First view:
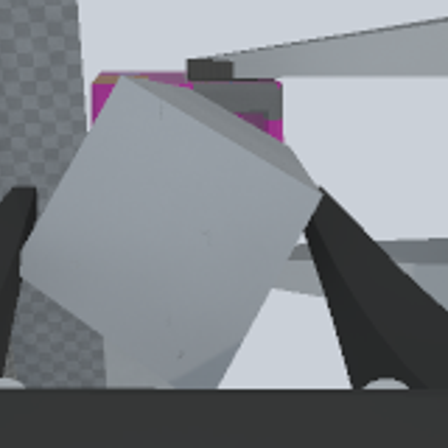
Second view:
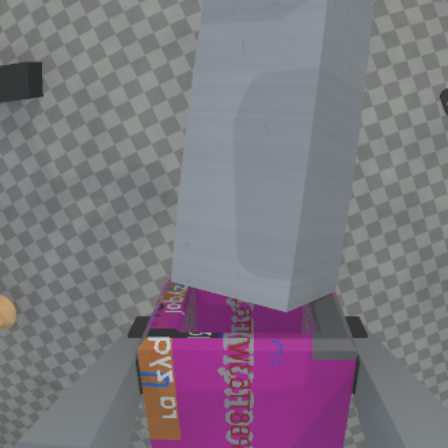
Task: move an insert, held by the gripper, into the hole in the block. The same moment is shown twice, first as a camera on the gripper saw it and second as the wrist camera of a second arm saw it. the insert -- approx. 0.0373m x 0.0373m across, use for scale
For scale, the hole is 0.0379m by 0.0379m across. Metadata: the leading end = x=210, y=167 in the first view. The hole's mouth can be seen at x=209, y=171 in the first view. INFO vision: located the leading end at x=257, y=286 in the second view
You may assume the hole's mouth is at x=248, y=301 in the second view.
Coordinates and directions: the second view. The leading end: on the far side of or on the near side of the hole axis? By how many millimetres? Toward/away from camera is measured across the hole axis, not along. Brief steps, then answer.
The second view: leading end at x=257, y=286, hole at x=248, y=301
The first view: leading end at x=210, y=167, hole at x=209, y=171
Let g be the gap along the axis, d the offset away from the second view's camera, and s the offset to the right in the second view
s ≈ 2.7 mm
In the second view it looks 4.7 mm out along the axis: 0.91 g + 0.42 d = 4.7
In the first view it looks 0.9 mm across the axis (right is positive): -0.92 d + 0.4 s = 0.9
Solving: g = 5.1 mm, d = 0.2 mm
=> far side, 0.2 mm

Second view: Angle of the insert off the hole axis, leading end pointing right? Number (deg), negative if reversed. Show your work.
Leading end at x=257, y=286
50 mm back along its center line: x=278, y=120
If it were straight, that would be at x=258, y=117
The difference has a component of 21.1 px right
At about 3.57 px/mm, that's 21.1 / 3.57 = 5.9 mm
Its tail end leans asin(5.9 / 50) = 7° that way, so its leading end points left
=> -7

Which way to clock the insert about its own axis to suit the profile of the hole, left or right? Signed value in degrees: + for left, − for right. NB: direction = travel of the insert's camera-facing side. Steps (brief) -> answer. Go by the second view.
Across its leading end, its midline runs from x=207, y=273 to x=314, y=300
Matched to the hole, that would run from x=196, y=279 to x=318, y=293
So it's rolled about 30° left
=> -30

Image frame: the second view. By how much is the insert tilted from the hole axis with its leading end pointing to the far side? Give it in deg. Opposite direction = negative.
-10

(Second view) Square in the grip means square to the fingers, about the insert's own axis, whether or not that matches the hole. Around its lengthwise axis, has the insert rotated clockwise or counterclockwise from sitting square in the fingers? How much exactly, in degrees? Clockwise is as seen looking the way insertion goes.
clockwise, 31 degrees
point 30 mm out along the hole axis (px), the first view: x=220, y=196
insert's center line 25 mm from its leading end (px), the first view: x=203, y=175
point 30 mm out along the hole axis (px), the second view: x=249, y=205
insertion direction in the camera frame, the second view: [0.00, 0.89, 0.45]
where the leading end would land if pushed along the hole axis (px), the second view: x=257, y=301
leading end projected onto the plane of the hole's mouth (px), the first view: x=208, y=163

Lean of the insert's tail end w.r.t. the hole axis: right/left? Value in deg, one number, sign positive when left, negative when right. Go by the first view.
10

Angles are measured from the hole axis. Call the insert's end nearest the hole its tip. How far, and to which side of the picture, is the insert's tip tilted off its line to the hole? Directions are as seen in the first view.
10° to the right

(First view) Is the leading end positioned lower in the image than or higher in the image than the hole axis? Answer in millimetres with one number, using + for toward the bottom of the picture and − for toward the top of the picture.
-2.7

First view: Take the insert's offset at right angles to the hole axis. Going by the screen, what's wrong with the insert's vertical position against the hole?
It's high
